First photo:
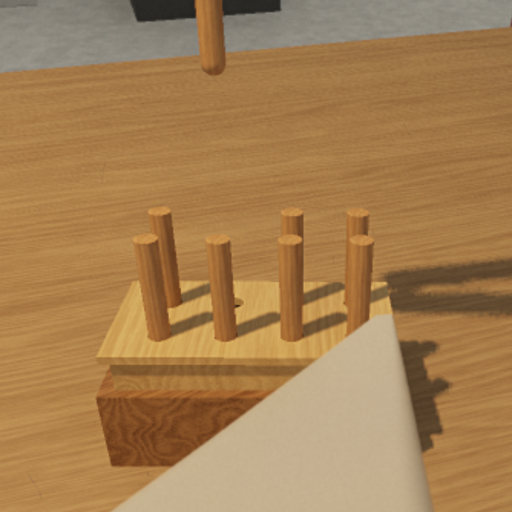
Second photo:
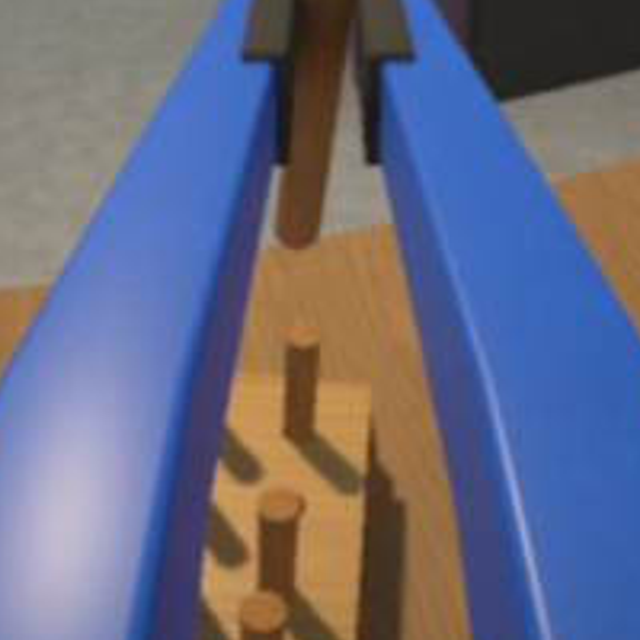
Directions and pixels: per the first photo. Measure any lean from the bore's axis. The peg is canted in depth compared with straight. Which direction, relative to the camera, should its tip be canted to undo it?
Away from the camera
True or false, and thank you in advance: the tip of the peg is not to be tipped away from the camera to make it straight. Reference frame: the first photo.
False
